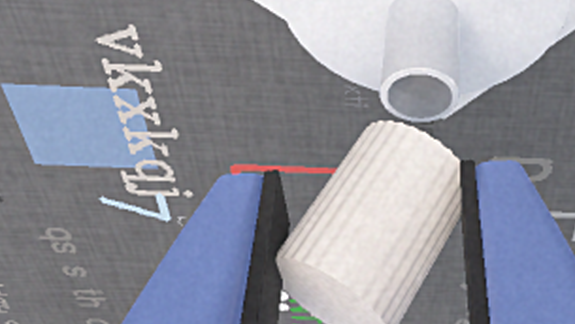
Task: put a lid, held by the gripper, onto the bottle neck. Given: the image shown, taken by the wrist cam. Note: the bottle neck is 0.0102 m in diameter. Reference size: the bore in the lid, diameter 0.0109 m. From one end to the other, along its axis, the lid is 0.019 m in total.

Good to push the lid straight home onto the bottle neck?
Not yet. Tilt the lid's tail end 27 deg to the right and 7 deg nearer to the camera, pivoting on its leading end. Move the lid 0.23 cm further from the camera. Then push it straight on.
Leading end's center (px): [417, 163]
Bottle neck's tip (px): [419, 96]
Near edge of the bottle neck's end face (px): [420, 68]
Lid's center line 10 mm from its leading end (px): [372, 233]
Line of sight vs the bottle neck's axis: 48 deg
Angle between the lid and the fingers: 32 deg

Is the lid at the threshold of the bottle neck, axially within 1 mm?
No
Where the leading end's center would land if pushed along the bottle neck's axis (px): [421, 84]
